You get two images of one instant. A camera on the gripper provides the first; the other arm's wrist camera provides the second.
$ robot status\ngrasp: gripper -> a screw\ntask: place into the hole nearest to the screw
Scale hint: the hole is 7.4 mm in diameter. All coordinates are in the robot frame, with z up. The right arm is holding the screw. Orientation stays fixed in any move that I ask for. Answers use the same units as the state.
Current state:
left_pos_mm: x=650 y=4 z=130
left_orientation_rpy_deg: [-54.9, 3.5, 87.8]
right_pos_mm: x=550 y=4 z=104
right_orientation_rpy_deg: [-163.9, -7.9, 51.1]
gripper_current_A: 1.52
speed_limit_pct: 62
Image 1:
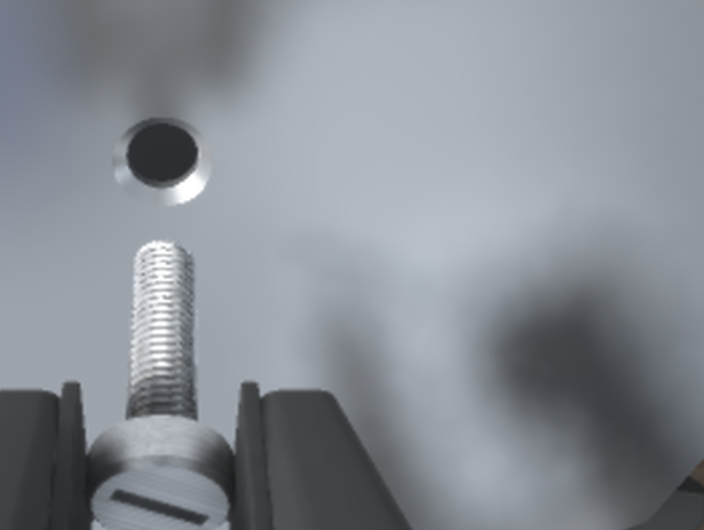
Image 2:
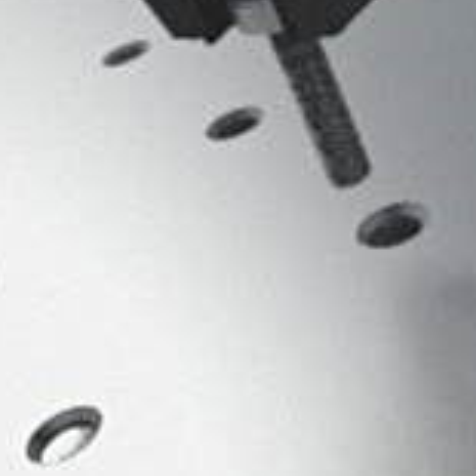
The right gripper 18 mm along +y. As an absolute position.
x=550 y=22 z=104
